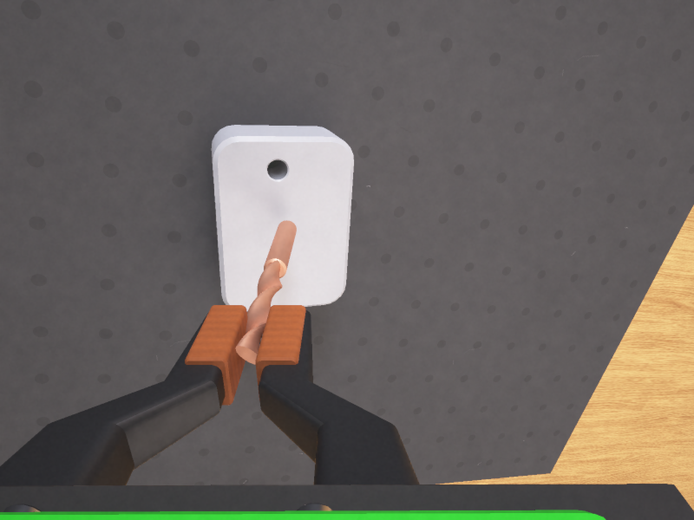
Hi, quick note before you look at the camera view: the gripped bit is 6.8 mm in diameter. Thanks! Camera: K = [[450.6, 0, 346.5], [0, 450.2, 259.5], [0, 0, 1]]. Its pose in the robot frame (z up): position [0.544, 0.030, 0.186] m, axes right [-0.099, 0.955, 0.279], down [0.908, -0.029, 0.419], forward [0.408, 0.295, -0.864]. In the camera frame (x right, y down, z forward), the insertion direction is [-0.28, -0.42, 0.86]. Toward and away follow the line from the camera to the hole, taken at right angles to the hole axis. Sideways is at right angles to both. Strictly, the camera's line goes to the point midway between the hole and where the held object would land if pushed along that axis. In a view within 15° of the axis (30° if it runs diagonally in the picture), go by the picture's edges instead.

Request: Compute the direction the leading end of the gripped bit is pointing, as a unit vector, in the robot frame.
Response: [-0.03, 0.27, -0.96]
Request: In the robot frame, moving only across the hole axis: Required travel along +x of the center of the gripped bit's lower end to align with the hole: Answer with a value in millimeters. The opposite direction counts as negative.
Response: -19.1
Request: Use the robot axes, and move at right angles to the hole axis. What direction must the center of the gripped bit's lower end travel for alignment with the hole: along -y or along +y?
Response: -y
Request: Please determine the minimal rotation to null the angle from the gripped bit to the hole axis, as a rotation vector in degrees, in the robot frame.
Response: [-16, -2, 0]
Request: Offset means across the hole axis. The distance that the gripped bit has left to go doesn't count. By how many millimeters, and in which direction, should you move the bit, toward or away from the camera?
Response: 18.2 mm toward the camera
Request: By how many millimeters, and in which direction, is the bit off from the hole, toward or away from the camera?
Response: 18.2 mm away from the camera
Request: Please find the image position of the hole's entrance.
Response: (277, 170)
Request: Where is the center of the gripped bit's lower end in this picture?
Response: (287, 228)
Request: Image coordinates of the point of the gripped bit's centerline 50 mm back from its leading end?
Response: (265, 299)
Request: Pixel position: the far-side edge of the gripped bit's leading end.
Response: (290, 234)
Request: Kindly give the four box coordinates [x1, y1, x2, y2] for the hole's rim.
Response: [267, 160, 287, 180]
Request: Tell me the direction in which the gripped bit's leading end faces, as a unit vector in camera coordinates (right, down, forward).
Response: [-0.01, -0.44, 0.90]
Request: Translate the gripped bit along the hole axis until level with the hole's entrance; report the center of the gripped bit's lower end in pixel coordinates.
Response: (283, 220)
